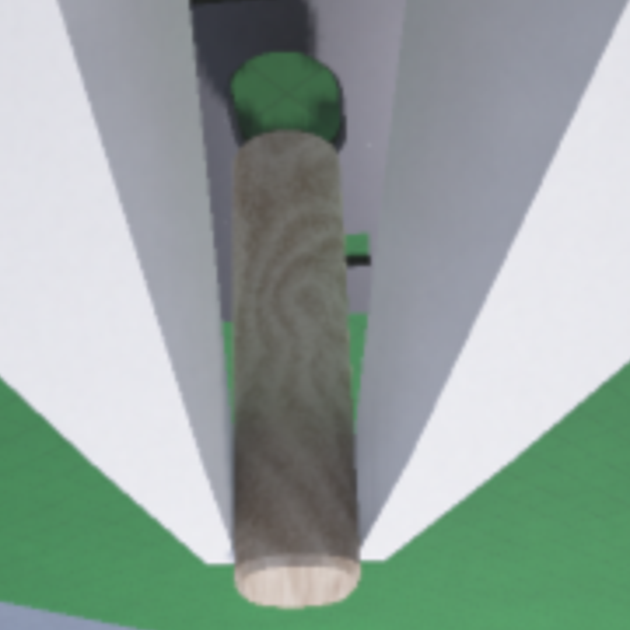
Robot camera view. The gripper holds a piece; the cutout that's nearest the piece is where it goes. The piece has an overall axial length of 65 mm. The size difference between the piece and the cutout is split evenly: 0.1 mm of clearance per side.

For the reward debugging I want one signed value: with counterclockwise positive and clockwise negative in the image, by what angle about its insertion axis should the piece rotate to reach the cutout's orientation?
7°
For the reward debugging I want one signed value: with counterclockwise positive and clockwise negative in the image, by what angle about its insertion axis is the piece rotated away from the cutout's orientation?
-7°
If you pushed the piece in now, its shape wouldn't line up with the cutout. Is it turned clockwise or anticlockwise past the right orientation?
It's turned clockwise past it.
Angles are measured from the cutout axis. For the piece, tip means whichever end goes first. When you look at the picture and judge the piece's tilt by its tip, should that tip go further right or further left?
The tip should go further right.
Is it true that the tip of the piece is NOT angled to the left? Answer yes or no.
no
